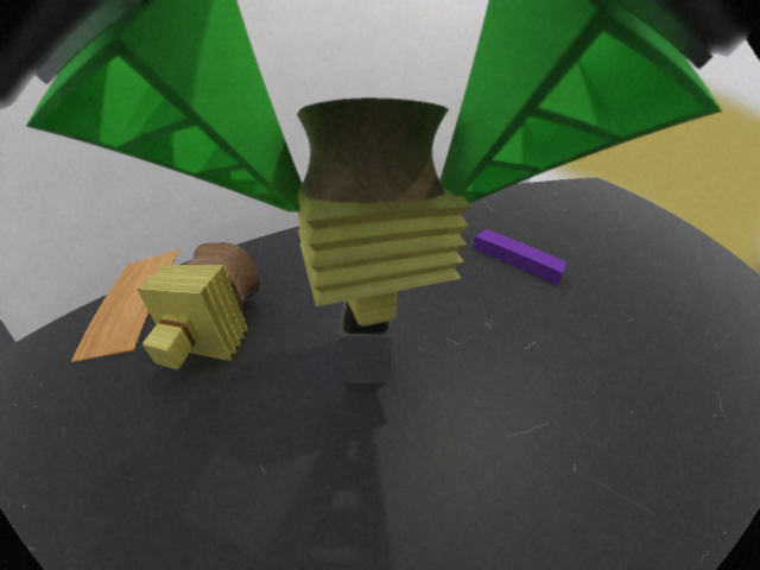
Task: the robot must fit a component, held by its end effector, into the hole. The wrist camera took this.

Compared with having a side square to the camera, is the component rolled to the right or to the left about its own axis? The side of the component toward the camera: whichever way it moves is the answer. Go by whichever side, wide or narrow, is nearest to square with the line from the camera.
right

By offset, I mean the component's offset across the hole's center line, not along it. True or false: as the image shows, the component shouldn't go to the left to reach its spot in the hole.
False

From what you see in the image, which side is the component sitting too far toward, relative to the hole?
The right

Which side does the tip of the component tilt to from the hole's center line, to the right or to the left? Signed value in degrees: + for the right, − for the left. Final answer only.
-0.2

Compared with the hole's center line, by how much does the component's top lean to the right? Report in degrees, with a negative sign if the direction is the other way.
0.2

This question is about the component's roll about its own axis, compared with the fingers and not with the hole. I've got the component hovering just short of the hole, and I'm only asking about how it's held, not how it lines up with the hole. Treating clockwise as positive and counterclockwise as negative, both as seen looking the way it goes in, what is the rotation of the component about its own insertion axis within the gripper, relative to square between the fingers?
-19.9°

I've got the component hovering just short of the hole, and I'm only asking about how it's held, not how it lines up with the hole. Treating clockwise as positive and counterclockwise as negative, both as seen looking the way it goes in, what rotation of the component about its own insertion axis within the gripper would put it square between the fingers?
19.9°

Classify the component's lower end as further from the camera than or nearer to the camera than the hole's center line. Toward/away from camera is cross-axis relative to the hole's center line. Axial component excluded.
nearer

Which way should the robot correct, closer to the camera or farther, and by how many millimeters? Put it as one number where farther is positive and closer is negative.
+2.2 mm

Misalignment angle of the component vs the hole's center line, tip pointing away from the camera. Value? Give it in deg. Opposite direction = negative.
-5.8

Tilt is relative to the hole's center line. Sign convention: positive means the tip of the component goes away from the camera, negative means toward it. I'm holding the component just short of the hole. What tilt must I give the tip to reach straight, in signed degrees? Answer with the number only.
5.8

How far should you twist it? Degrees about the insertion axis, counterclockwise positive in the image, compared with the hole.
-19.9

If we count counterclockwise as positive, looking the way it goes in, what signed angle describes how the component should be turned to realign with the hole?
-19.9°

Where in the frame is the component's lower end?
(370, 309)

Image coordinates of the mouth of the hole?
(366, 313)

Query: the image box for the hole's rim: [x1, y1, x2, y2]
[342, 296, 387, 333]

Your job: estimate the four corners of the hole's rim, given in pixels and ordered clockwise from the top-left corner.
(347, 296), (386, 296), (387, 333), (342, 332)

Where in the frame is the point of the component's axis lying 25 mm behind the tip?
(369, 254)

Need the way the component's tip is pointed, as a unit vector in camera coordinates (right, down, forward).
[0.00, 0.87, 0.50]

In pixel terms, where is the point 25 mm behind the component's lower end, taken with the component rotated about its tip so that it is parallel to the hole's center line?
(369, 257)

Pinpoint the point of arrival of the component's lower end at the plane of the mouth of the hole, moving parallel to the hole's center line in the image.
(370, 316)
